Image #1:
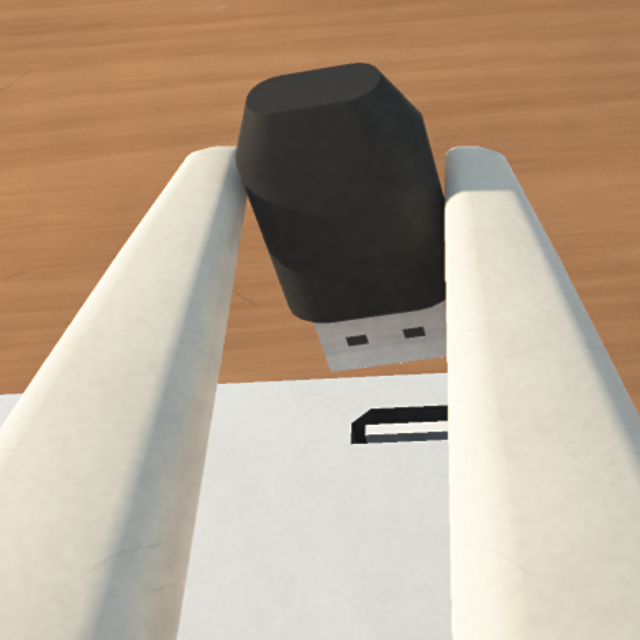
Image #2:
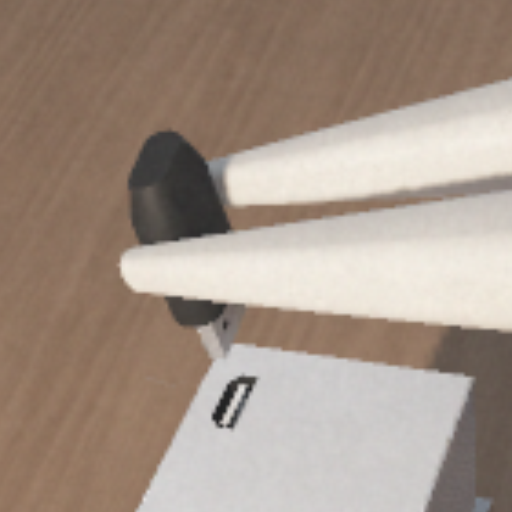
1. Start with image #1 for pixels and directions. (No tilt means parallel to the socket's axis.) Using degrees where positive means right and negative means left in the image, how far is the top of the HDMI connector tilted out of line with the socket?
-6°
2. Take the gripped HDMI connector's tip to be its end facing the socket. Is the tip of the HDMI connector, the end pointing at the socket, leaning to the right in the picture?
Yes
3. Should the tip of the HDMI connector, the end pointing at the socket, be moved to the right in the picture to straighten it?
No
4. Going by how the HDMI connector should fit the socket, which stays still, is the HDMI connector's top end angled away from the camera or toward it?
The top end is angled 11 degrees away from the camera.
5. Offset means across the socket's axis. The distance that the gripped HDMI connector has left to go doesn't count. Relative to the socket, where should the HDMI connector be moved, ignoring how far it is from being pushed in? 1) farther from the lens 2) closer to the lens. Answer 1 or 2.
1
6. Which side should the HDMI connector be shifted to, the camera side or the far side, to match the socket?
The far side, 1 mm.
